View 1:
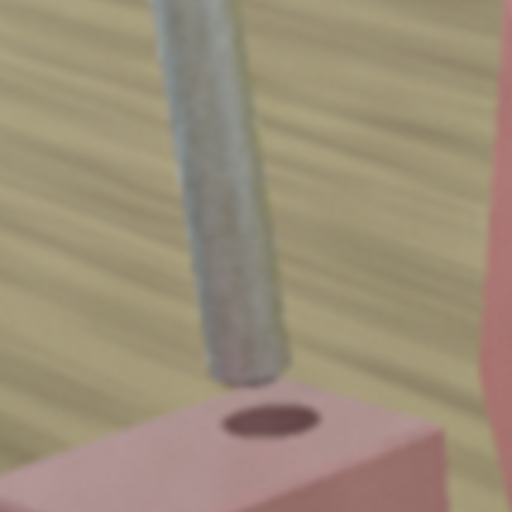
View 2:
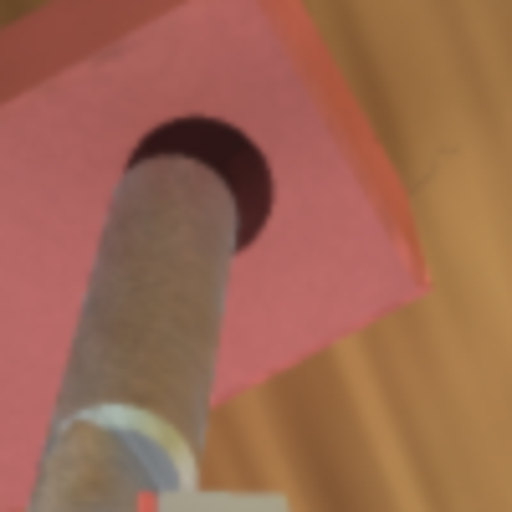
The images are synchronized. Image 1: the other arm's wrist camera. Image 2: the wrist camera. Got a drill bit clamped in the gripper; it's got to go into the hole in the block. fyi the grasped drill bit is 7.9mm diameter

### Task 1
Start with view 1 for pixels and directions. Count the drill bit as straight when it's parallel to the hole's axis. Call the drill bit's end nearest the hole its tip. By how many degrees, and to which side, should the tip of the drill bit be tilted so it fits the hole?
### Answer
4° to the left
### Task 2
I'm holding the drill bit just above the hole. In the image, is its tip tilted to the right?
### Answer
Yes
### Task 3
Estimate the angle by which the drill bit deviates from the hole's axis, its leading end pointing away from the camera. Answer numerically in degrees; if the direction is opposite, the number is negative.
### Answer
4
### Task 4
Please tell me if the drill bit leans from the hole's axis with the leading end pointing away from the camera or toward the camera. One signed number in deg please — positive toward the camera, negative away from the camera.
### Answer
-4
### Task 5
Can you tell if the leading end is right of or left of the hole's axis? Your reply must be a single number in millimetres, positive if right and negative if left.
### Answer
-2
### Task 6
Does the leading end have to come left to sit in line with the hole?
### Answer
no
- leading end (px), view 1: [251, 374]
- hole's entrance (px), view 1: [271, 421]
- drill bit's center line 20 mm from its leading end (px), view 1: [221, 175]
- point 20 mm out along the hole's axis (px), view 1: [256, 218]
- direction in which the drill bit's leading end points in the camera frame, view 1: [0.11, 0.91, 0.39]
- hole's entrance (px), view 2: [198, 190]
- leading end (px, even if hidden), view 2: [174, 213]
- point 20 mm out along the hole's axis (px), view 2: [203, 291]
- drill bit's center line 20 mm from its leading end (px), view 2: [148, 335]
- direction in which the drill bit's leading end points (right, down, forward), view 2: [-0.04, -0.53, 0.85]
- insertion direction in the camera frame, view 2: [-0.12, -0.49, 0.87]
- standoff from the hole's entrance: 5 mm
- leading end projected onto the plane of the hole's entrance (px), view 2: [173, 190]
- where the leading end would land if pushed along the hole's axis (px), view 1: [255, 423]
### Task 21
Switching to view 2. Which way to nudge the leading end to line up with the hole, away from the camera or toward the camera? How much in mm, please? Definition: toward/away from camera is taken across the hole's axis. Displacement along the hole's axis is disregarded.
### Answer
0 mm
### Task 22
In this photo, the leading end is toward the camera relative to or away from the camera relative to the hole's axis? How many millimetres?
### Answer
0 mm
